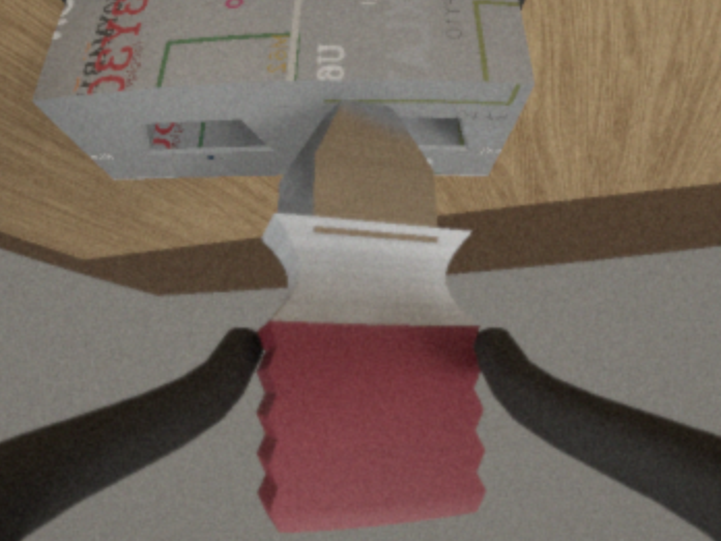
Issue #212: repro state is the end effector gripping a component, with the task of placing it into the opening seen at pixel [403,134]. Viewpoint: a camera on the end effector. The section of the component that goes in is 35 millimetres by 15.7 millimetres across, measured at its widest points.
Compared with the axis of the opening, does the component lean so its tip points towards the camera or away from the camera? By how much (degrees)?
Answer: 0°
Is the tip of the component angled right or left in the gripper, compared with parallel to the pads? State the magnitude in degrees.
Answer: Left, 1°
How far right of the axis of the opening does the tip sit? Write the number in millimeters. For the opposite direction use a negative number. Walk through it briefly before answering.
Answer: Tip at x=363, y=110, opening at x=403, y=134
Gap along the axis ≈ 2.8 mm
Pushed straight in, it lands at x=363, y=100
Its miss has a component of 39.7 px left
Scale that way ≈ 4.02 px/mm
Offset = 39.7 / 4.02 = 9.9 mm
=> -9.9
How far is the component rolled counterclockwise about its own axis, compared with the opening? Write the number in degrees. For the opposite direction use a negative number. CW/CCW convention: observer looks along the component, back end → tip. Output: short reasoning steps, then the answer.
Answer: Across its tip, its midline runs from x=332, y=105 to x=393, y=115
Matched to the opening, that would run from x=330, y=111 to x=395, y=109
So it's rolled about 19° clockwise
=> -19
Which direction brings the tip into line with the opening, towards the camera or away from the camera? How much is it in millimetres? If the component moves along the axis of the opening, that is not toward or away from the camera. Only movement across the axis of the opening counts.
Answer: Away, 17.5 mm
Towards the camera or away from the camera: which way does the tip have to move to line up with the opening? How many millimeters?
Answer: Away, 17.5 mm
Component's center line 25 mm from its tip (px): x=365, y=211
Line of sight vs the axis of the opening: 62°
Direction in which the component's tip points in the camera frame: [-0.02, -0.95, 0.30]
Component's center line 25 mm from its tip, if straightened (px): x=362, y=211
